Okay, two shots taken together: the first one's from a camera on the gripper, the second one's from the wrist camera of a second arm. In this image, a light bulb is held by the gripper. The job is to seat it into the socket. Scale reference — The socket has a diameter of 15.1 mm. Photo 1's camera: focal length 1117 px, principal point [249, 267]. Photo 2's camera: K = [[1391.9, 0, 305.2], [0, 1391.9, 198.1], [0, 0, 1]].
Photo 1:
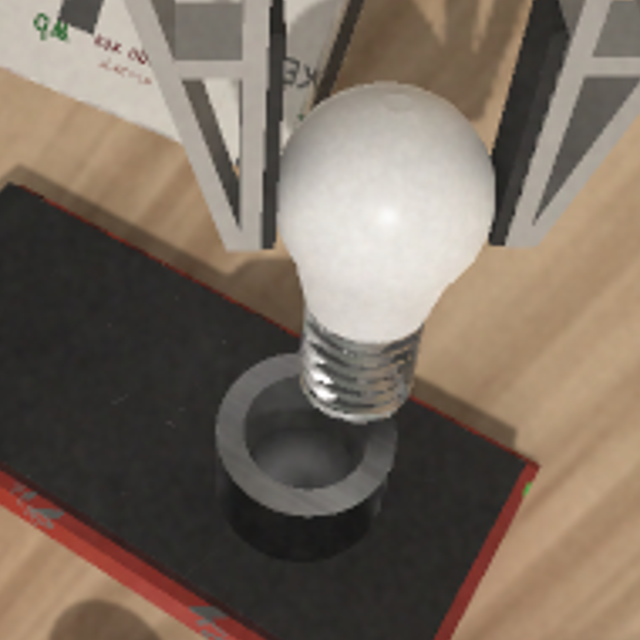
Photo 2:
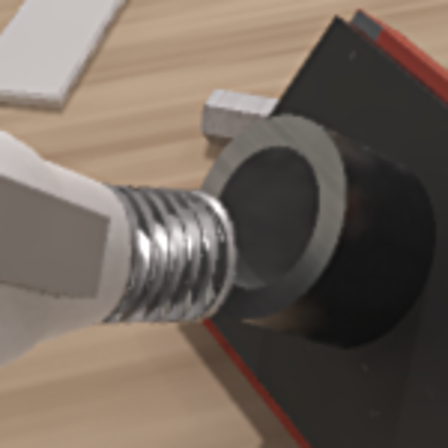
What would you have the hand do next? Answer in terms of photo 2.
Tilt the light bulb's back end 13 degrees up in the image, pivoting on its leading end. Shift the light bulb 6.3 mm up in the image and 4.6 mm toward the camera. Then guide it straight in.
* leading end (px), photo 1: [354, 381]
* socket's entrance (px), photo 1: [306, 430]
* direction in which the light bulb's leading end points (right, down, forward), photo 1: [-0.04, 0.74, 0.67]
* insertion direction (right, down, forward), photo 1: [-0.02, 0.57, 0.82]
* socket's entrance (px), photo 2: [263, 216]
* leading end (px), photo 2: [195, 256]
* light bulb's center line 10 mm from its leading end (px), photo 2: [118, 254]
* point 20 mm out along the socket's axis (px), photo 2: [117, 159]
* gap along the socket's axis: 2.9 mm
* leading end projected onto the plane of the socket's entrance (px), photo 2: [214, 262]
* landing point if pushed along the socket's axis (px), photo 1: [351, 392]
